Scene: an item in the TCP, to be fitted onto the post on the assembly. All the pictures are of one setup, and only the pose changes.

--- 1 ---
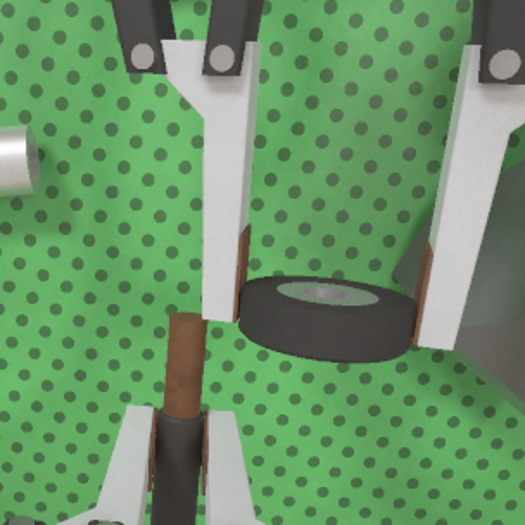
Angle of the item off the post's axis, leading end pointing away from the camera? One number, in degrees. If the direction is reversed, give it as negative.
0
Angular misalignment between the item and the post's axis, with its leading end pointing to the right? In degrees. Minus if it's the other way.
0
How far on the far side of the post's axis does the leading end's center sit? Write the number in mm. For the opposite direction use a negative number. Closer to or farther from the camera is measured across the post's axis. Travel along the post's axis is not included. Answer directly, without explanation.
-6
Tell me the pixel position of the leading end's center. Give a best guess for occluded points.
(321, 337)
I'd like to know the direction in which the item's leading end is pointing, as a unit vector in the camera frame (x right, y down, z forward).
[-0.05, 0.96, 0.27]
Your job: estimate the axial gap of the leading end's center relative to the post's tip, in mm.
0 mm

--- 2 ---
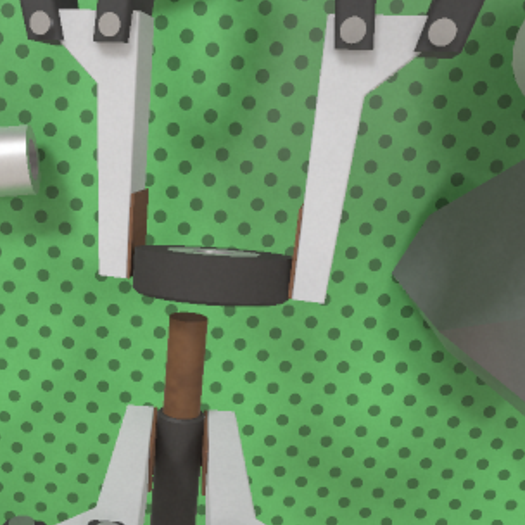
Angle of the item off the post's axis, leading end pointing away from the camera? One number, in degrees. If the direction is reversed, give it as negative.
-6
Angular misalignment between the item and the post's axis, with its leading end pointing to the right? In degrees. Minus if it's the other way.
0
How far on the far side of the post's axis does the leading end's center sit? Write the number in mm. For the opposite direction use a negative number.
0
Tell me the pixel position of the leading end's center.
(210, 294)
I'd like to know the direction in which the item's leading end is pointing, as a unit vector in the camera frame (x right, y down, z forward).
[-0.06, 0.98, 0.18]
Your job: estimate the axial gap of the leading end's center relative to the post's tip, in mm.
6 mm

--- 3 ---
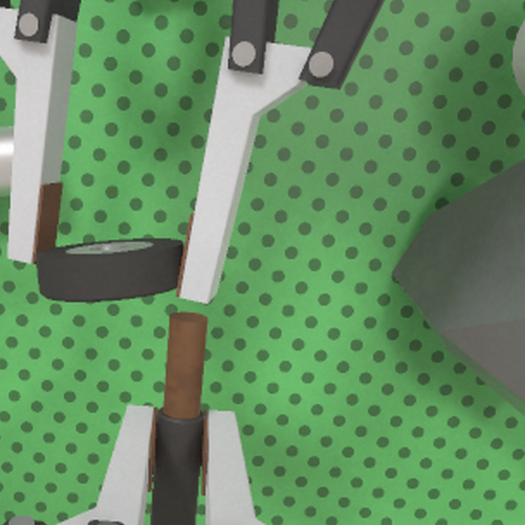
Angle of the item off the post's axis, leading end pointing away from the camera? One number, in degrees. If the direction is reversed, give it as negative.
-3
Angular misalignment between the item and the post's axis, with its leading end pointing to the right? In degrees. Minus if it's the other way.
8
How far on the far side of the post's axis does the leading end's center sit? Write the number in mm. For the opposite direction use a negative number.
9
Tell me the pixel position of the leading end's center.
(113, 287)
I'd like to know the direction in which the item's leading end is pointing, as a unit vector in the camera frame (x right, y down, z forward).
[0.08, 0.97, 0.22]
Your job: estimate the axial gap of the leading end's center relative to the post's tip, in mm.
4 mm

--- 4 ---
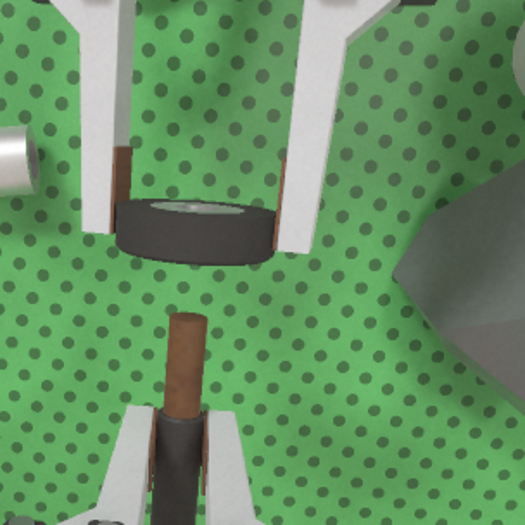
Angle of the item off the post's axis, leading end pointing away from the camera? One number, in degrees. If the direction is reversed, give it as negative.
0
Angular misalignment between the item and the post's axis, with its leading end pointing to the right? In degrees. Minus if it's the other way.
0
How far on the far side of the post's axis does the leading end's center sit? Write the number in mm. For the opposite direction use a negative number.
0
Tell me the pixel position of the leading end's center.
(193, 251)
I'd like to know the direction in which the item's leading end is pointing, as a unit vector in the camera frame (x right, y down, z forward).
[-0.05, 0.96, 0.27]
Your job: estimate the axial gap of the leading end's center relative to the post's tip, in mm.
15 mm

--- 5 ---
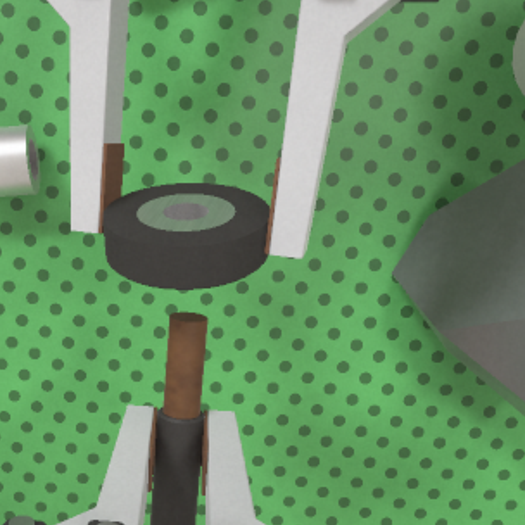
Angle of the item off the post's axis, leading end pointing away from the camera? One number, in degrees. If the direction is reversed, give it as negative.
16
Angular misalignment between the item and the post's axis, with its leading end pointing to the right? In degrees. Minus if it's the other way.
5
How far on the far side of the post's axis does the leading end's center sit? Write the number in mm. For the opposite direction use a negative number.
-4
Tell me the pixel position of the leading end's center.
(186, 253)
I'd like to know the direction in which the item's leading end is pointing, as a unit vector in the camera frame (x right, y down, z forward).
[0.05, 0.86, 0.52]
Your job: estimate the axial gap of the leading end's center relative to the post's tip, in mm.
15 mm

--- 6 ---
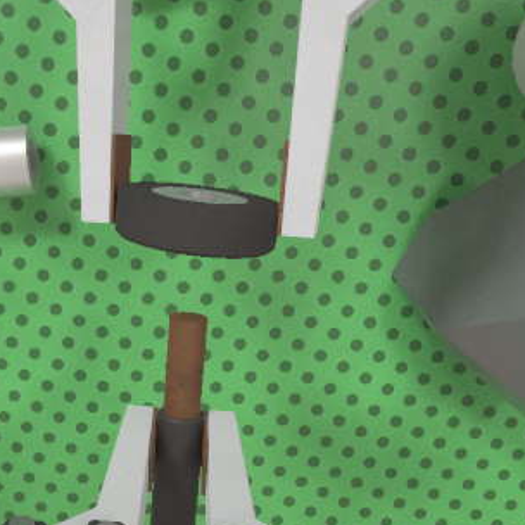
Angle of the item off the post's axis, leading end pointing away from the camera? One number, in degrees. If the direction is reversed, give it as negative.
3
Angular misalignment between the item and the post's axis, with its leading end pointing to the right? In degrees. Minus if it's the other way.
-3
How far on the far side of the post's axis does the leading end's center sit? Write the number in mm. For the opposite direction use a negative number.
-2
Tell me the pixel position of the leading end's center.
(194, 239)
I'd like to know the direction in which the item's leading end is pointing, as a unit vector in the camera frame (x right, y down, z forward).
[-0.10, 0.94, 0.32]
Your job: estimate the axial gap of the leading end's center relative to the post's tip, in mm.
18 mm

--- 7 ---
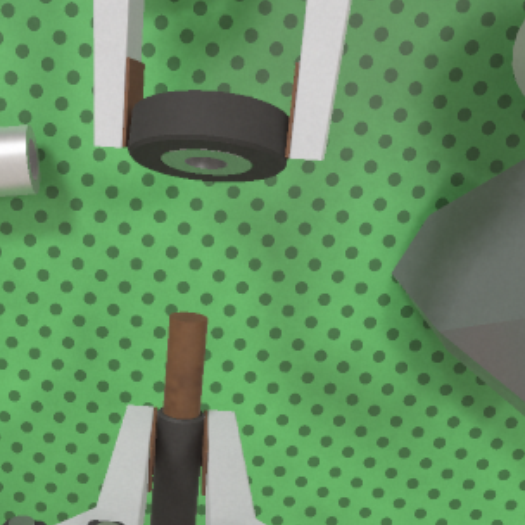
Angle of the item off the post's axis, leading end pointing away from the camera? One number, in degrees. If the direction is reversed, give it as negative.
-17
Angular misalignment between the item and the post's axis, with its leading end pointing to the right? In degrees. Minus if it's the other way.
-2
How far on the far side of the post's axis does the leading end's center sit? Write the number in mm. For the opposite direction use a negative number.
5
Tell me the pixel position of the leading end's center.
(206, 163)
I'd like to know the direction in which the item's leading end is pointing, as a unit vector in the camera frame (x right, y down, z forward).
[-0.11, 0.99, -0.02]
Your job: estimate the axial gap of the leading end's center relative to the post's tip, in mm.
34 mm
